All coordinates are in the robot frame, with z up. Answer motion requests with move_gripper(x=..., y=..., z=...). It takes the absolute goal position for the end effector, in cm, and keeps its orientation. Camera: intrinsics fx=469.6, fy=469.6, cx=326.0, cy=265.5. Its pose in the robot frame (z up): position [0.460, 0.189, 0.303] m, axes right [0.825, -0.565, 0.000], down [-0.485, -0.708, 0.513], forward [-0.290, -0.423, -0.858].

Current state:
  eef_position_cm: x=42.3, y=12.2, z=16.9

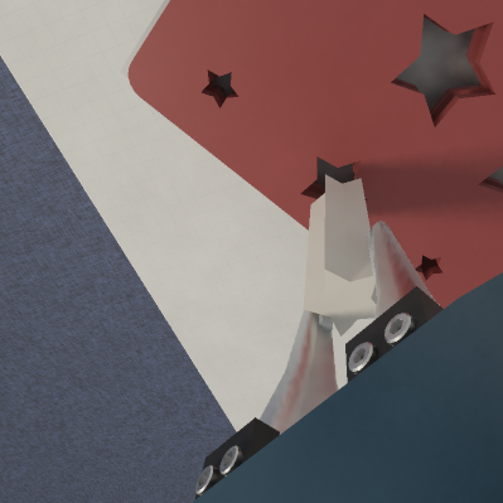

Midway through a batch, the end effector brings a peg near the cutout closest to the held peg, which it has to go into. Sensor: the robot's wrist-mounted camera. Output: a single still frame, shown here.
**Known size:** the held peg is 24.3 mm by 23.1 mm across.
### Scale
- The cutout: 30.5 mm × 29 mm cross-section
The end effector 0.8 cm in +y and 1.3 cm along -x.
move_gripper(x=41.0, y=13.0, z=16.9)

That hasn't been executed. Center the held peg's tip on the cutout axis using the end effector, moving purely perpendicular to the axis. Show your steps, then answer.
Now at x=42.3, y=12.2, z=16.9
Move by x=-0.1, y=0.2, z=0.0
x: 42.3 - 0.1 = 42.2
y: 12.2 + 0.2 = 12.4
z: 16.9 + 0.0 = 16.9
So: move_gripper(x=42.2, y=12.4, z=16.9)
